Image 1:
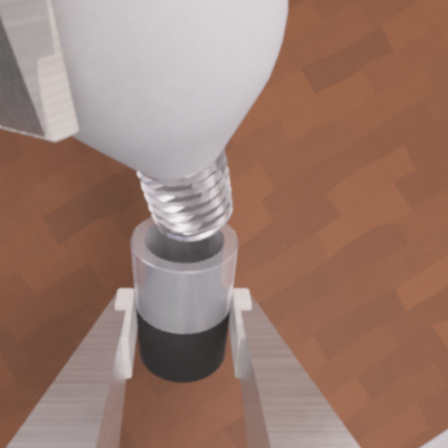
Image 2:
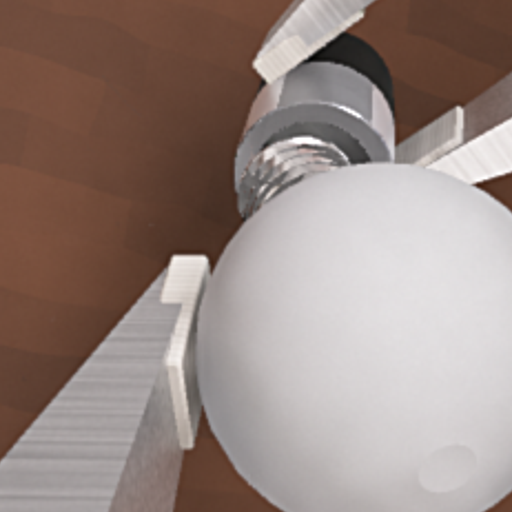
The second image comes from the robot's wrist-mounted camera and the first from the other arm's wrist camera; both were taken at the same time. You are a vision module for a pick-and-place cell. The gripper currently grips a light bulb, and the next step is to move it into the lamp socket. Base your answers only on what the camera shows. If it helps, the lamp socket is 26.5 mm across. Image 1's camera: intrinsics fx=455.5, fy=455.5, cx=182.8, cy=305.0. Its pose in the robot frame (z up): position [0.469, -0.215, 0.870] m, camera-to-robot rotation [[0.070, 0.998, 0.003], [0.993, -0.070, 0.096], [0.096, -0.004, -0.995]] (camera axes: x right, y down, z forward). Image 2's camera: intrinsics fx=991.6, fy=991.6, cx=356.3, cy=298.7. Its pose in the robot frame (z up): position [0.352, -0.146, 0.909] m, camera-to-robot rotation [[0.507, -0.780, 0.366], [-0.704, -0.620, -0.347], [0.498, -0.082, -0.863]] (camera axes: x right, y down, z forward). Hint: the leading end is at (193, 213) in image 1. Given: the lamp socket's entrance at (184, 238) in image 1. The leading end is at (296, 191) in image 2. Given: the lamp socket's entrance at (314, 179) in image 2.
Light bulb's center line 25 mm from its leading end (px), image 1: (177, 149)
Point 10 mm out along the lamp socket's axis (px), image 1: (185, 212)
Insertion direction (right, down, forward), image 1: [-0.01, 0.73, 0.68]
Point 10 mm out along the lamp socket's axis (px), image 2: (310, 198)
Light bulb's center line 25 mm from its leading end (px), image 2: (326, 246)
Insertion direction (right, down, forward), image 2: [0.03, -0.51, 0.86]
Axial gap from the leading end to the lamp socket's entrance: 9 mm
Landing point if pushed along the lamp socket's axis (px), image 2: (299, 174)
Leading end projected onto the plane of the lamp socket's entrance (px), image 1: (192, 235)

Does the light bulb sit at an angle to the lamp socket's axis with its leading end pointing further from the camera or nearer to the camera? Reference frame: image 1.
Further

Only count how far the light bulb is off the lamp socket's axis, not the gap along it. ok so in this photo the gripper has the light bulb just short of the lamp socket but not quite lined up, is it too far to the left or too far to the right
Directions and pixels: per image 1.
too far to the right

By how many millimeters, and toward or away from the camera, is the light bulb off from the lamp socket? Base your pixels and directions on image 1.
2 mm away from the camera.
